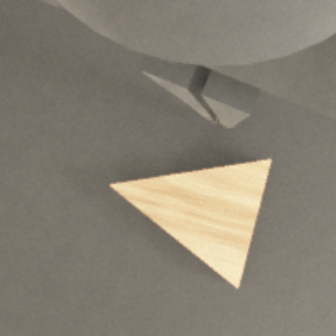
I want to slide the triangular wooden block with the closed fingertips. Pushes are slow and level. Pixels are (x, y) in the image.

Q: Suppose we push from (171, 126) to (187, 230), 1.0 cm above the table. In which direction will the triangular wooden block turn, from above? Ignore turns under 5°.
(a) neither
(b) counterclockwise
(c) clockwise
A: b
